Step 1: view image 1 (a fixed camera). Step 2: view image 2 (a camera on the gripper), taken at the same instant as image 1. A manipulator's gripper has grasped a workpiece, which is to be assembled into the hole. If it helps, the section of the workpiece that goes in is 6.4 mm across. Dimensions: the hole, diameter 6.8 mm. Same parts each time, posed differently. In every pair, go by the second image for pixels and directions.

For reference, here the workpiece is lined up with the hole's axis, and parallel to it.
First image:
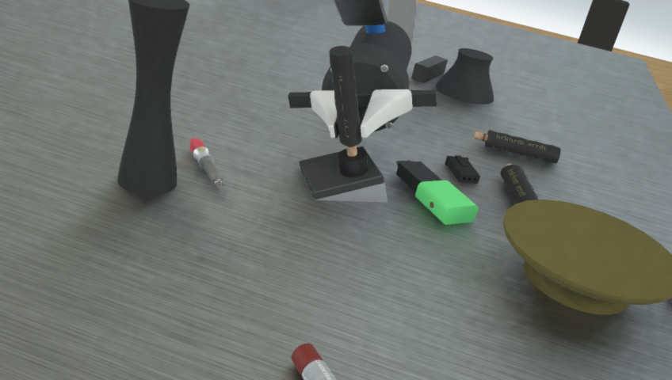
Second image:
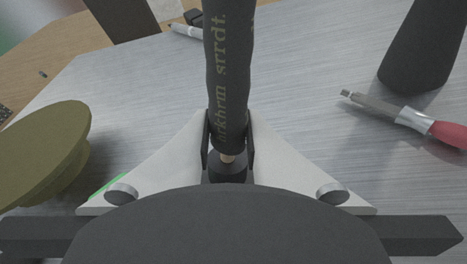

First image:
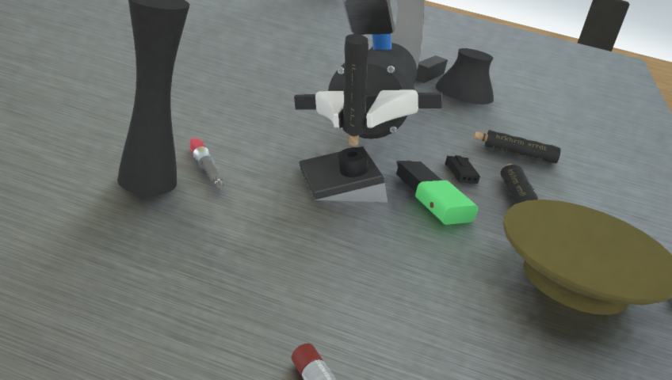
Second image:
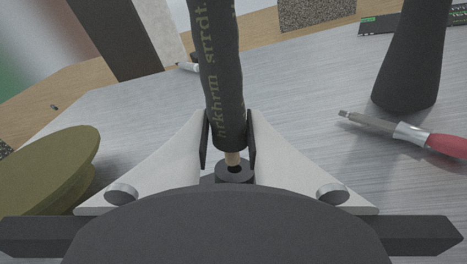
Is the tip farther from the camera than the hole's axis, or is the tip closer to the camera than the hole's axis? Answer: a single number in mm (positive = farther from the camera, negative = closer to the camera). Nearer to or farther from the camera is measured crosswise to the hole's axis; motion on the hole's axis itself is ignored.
-3
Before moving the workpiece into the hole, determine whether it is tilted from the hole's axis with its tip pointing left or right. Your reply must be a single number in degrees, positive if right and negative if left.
7
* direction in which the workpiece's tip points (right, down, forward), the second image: [0.12, 0.86, 0.49]
